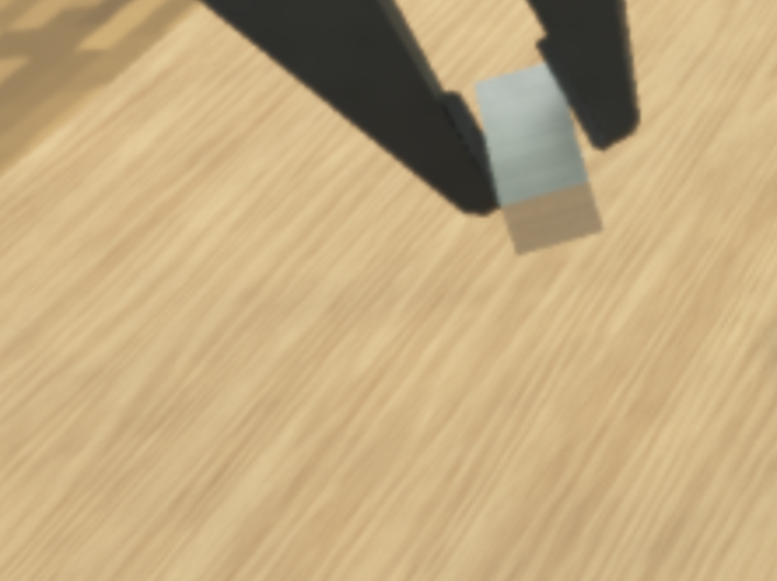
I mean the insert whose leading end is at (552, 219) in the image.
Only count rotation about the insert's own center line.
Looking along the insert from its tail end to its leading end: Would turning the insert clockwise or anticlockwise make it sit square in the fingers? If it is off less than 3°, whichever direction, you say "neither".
Clockwise
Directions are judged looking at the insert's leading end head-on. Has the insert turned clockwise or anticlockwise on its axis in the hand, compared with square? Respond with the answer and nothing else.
Clockwise
